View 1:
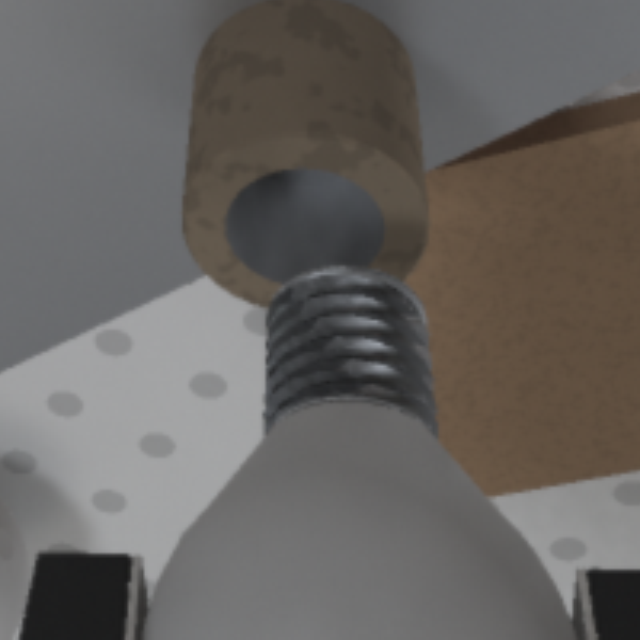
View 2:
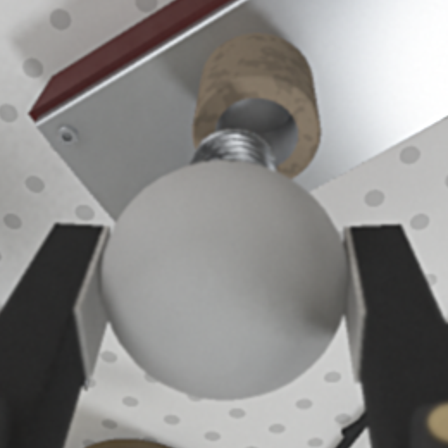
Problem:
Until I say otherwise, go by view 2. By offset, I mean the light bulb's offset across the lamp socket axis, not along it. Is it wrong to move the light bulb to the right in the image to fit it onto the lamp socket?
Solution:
No
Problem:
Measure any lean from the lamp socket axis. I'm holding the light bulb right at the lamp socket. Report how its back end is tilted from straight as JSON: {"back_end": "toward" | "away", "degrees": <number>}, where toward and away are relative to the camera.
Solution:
{"back_end": "toward", "degrees": 3}
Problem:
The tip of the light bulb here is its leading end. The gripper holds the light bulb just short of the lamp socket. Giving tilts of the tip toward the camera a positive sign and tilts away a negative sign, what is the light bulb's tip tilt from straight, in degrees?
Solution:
-3°
